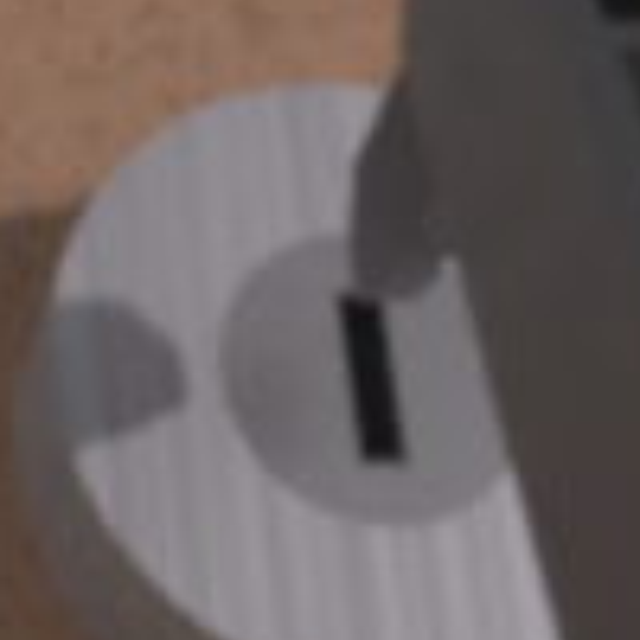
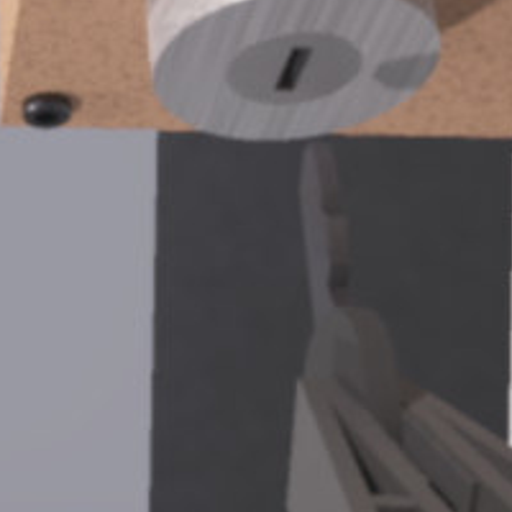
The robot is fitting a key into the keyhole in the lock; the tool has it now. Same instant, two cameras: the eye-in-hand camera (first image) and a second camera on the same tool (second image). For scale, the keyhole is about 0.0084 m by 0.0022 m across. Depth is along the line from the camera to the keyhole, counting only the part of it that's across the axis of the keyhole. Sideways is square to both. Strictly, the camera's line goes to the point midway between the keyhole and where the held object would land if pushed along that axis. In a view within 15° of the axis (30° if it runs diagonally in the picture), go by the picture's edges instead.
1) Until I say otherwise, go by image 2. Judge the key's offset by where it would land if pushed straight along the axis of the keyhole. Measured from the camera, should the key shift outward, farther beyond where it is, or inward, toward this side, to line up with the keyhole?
Inward
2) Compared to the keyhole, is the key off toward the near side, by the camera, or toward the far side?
Toward the far side, 1.6 mm.
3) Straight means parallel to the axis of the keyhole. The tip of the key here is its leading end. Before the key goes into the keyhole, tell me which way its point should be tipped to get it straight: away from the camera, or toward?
Away
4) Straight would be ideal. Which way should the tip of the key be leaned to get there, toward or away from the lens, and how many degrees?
Away from the lens, 2°
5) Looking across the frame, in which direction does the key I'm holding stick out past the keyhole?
To the right.
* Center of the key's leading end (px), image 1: [374, 276]
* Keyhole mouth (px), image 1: [371, 377]
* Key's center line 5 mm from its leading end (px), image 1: [399, 227]
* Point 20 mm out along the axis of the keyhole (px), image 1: [477, 201]
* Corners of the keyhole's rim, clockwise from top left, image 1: [334, 291], [382, 292], [408, 466], [359, 464]
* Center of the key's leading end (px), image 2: [316, 148]
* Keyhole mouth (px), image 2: [293, 69]
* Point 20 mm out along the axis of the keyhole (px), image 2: [314, 236]
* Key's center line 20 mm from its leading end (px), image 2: [337, 326]
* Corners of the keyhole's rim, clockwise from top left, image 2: [292, 46], [314, 47], [293, 90], [273, 90]
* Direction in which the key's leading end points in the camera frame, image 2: [0.02, -0.90, 0.43]
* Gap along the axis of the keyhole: 9.0 mm
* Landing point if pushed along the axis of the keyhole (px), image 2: [306, 75]
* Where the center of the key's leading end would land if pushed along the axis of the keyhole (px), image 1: [330, 352]
